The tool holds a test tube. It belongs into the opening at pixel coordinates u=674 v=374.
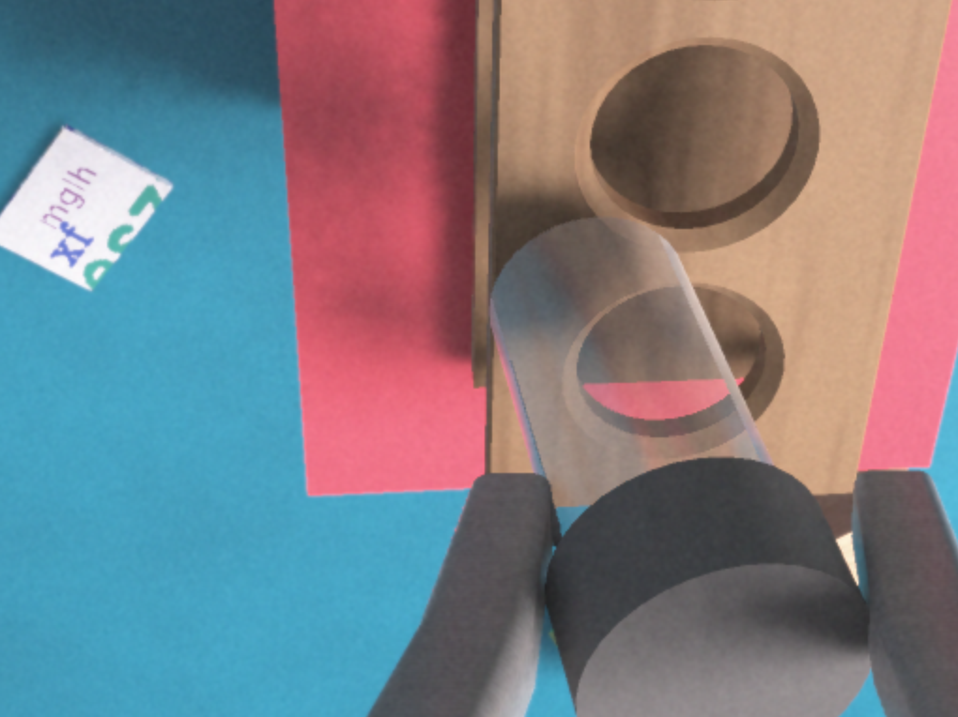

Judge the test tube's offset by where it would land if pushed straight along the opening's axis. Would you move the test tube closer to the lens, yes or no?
No
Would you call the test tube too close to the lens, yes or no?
Yes
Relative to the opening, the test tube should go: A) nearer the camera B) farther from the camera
B
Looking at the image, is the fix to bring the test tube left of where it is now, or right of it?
The fix is to bring it right.
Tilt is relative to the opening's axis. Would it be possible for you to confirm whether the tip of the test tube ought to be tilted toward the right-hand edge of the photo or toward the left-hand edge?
It ought to be tilted toward the right-hand edge.
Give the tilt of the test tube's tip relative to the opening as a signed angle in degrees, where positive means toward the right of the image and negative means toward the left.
-5.4°
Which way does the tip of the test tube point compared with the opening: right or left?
Left
